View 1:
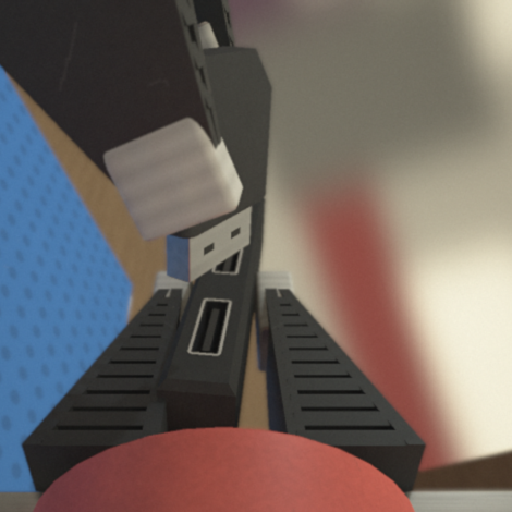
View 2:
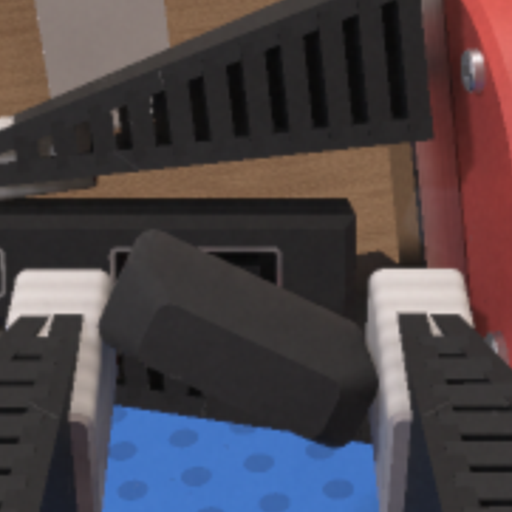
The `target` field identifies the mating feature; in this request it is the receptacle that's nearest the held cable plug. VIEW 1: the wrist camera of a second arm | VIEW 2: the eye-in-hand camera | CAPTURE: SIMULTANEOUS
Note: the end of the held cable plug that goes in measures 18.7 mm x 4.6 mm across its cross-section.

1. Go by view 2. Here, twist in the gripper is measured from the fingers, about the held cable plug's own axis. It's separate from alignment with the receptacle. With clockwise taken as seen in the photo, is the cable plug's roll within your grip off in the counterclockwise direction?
No
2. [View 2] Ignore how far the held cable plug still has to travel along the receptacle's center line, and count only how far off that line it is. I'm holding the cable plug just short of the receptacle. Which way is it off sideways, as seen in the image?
Right.
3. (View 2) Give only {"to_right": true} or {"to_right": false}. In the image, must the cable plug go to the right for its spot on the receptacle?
{"to_right": false}
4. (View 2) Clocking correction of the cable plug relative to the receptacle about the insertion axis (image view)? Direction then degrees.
CCW 25.8 deg
